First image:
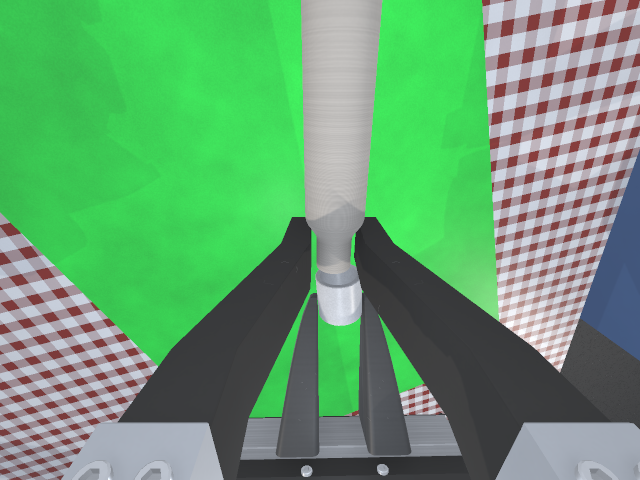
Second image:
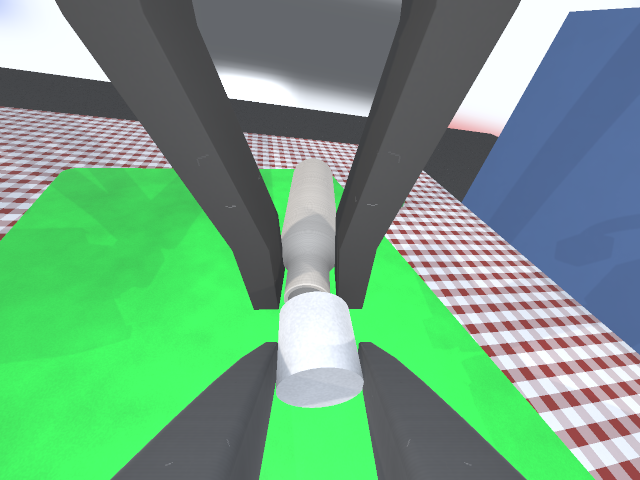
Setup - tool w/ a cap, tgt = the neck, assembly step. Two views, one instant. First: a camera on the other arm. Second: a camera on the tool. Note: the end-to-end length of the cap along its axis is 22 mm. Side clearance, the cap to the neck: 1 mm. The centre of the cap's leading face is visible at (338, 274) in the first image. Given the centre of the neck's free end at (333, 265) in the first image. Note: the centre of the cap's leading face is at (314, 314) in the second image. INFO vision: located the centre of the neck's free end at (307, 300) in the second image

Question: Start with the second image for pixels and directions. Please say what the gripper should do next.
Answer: Tilt the cap's rear end 5° to the left, pivoting on its leading end. Shift the cap 0.3 cm to the left. Then slide it straight on.
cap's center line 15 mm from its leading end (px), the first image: (339, 299)
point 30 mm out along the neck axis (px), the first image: (331, 314)
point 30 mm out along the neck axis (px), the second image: (302, 400)
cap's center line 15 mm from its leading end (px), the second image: (318, 360)
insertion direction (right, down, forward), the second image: [0.00, -0.60, 0.80]
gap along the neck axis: 0.5 cm
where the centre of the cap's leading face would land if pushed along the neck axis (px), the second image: (314, 300)
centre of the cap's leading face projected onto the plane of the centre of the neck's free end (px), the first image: (338, 264)
